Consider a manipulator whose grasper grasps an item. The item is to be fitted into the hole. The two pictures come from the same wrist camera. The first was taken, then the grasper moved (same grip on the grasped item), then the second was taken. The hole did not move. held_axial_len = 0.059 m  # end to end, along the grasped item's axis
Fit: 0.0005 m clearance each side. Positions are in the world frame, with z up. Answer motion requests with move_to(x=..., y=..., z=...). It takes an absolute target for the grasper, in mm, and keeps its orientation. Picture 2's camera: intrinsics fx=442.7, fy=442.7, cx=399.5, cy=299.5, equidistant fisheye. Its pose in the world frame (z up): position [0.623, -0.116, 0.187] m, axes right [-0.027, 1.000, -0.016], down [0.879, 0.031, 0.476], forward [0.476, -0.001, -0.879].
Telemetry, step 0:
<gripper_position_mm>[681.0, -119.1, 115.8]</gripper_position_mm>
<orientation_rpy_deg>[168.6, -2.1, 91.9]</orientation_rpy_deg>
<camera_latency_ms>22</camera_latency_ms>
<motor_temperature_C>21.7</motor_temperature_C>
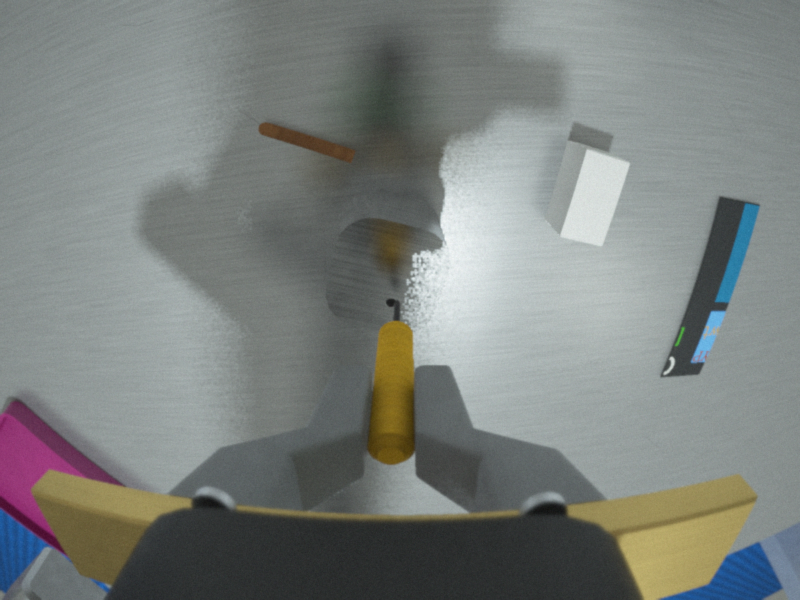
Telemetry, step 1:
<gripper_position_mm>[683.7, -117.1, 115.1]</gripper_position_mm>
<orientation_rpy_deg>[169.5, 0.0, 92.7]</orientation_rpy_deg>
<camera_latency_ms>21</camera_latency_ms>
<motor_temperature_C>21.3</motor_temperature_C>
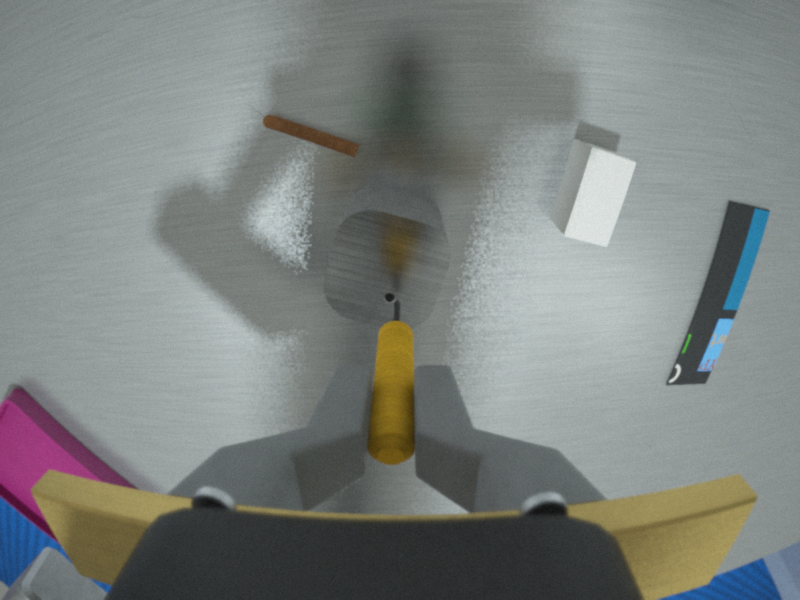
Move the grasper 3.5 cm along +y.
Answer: move_to(x=683.7, y=-82.1, z=115.1)

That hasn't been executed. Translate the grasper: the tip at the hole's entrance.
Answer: move_to(x=684.3, y=-119.5, z=112.9)
